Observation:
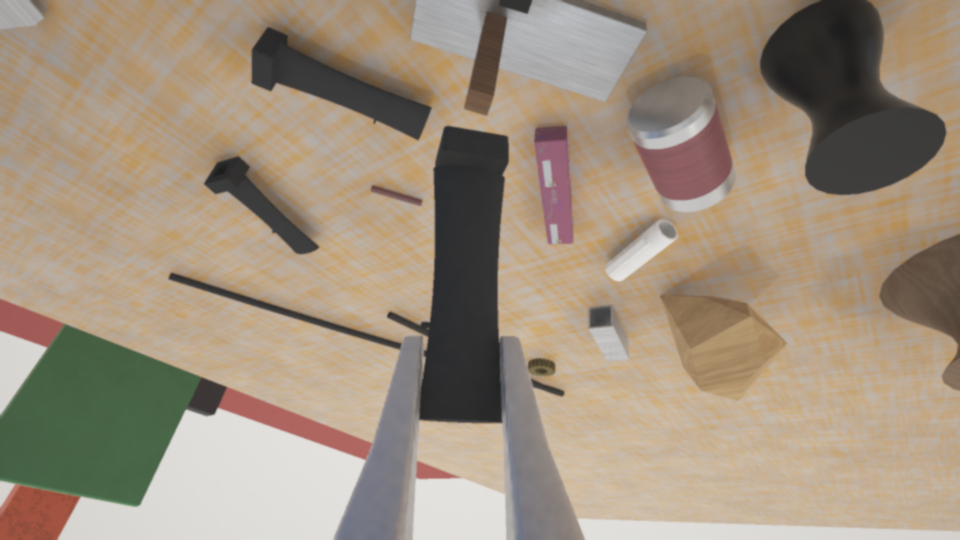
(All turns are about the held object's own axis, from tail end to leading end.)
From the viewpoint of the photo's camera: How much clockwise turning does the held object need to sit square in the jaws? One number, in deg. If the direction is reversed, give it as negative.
-11
